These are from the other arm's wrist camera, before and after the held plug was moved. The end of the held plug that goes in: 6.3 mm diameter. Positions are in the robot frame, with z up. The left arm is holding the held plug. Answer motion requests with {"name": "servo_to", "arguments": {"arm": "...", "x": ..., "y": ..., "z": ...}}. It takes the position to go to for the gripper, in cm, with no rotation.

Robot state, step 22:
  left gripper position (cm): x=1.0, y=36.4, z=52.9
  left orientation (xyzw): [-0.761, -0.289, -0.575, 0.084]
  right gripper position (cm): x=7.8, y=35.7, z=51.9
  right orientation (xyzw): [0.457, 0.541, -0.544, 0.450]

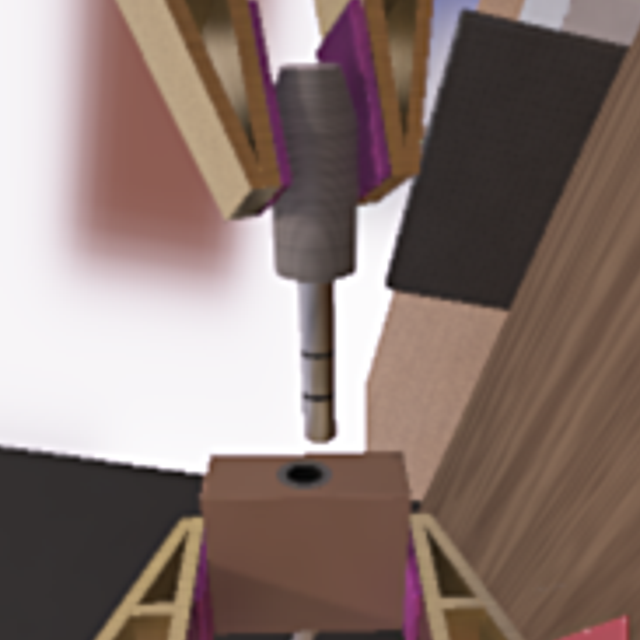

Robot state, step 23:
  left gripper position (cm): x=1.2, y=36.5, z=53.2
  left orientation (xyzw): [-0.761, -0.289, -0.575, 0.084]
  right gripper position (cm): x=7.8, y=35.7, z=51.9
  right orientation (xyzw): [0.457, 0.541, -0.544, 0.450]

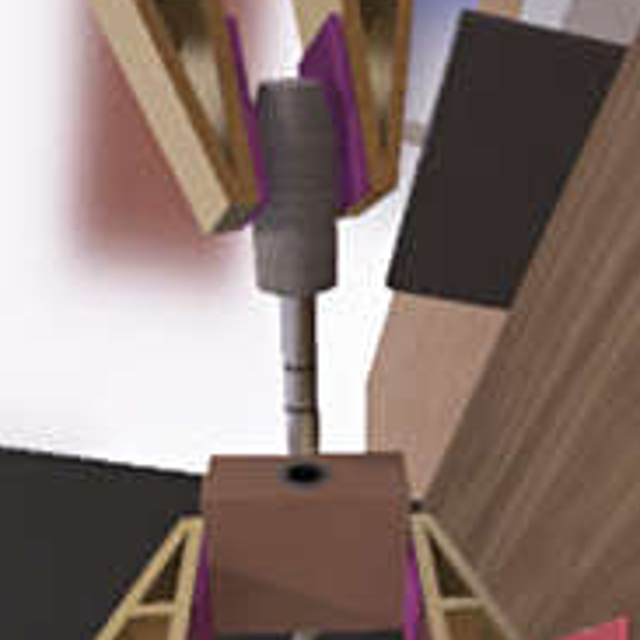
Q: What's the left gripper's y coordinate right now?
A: 36.5
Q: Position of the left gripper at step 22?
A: x=1.0, y=36.4, z=52.9
